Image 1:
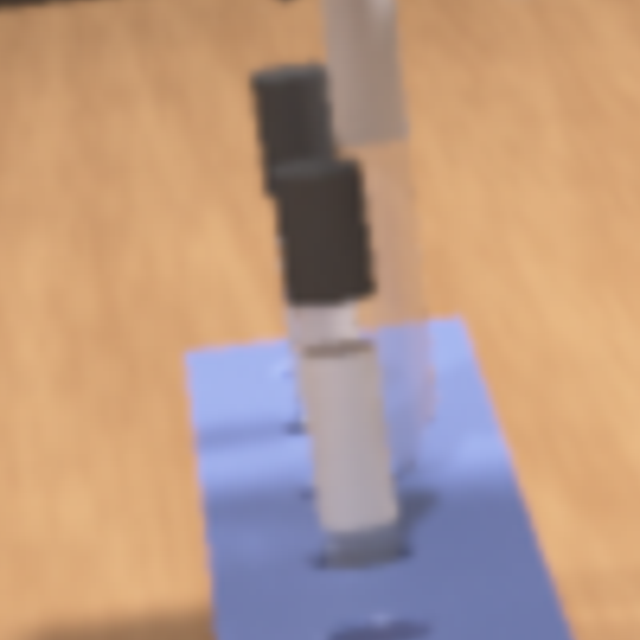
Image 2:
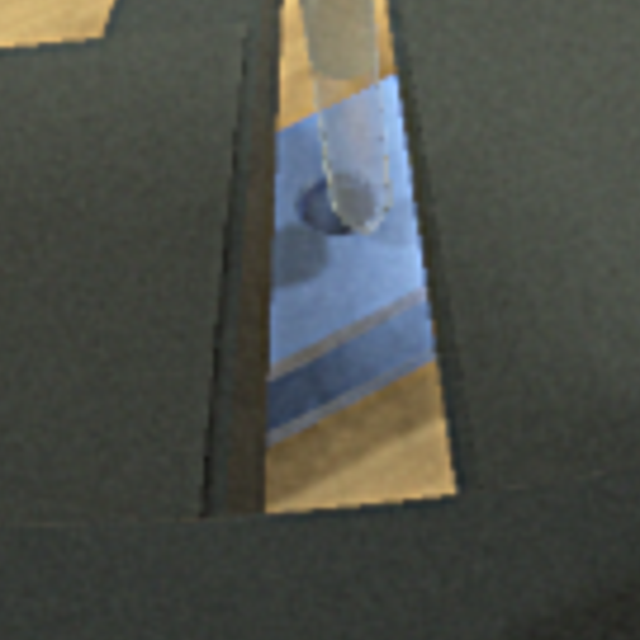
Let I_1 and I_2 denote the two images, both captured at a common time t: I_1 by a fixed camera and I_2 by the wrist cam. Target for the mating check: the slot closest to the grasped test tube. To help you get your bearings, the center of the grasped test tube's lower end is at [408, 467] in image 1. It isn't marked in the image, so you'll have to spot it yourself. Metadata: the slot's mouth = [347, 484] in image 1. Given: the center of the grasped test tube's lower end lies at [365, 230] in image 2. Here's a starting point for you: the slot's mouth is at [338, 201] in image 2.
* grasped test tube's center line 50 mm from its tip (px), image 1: [363, 55]
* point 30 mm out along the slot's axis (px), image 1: [317, 241]
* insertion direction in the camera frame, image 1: [0.12, 0.96, 0.27]
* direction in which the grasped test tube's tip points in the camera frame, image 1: [0.11, 0.96, 0.24]
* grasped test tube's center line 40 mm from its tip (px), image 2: [342, 53]
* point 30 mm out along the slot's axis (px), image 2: [312, 75]
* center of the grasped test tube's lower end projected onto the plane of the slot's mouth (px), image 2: [365, 233]
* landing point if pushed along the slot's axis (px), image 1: [409, 475]
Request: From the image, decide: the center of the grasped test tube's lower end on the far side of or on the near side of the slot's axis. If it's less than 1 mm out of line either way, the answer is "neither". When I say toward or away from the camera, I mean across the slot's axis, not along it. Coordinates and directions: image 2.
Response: near side
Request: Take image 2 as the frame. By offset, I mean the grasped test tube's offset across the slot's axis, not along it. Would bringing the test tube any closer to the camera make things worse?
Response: Yes
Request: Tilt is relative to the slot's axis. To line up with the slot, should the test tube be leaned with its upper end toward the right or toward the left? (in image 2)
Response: Its upper end should be leaned toward the left.
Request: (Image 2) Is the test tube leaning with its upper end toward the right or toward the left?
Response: Its upper end is leaning toward the right.
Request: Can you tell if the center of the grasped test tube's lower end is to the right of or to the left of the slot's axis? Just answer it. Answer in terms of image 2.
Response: right
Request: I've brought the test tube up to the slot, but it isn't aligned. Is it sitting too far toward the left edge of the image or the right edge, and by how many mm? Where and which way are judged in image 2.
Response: The right edge, 3 mm
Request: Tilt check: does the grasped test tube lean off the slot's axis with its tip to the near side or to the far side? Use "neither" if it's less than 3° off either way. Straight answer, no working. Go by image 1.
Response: neither
